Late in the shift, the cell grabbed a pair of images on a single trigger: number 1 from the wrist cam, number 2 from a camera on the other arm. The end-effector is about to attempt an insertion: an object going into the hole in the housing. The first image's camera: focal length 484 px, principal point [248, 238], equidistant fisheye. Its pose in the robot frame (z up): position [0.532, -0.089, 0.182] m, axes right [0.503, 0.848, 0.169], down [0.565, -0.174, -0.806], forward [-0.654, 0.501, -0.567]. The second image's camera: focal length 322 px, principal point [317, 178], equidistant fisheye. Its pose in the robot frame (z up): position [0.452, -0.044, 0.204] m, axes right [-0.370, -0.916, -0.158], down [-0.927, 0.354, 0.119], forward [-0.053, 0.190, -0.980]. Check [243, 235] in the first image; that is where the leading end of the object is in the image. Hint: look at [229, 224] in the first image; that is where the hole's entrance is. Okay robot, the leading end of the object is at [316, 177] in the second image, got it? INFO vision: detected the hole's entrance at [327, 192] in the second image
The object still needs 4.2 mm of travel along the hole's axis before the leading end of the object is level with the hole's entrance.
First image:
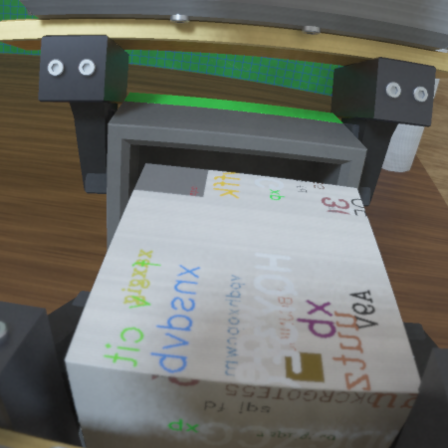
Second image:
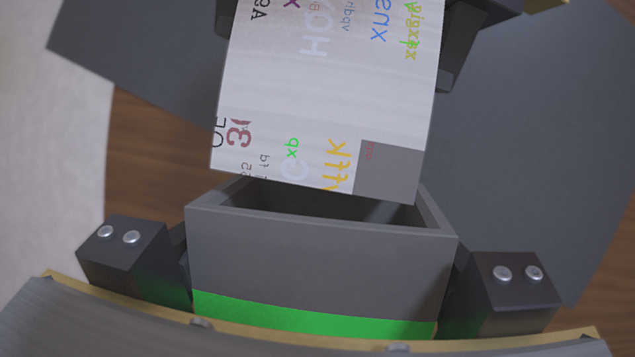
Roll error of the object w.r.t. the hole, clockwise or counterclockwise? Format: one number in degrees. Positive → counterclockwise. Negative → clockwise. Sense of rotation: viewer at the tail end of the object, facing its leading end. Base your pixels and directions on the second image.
1

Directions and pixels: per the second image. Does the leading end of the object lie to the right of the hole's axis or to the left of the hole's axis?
Left

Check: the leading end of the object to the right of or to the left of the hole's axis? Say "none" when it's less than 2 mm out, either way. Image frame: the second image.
Left

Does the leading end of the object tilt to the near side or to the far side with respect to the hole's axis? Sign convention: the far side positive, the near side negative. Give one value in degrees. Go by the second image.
-5

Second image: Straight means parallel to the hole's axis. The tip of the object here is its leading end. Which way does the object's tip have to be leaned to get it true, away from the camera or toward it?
Away

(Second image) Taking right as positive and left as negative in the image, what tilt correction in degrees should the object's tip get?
5°

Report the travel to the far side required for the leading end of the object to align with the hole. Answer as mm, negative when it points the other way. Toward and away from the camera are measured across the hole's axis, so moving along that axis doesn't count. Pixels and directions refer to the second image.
-1

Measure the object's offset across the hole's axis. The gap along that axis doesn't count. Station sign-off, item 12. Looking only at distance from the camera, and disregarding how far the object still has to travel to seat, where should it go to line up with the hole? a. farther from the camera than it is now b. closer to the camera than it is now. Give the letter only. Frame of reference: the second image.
b

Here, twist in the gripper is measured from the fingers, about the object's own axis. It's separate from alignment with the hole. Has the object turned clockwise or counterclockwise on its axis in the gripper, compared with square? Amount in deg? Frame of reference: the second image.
Clockwise, 5°
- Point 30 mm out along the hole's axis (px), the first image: [236, 288]
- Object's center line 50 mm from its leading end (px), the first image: [238, 387]
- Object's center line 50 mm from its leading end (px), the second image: [343, 16]
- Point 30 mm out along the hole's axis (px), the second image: [334, 90]
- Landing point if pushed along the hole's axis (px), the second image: [315, 190]
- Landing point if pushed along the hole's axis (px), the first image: [242, 228]
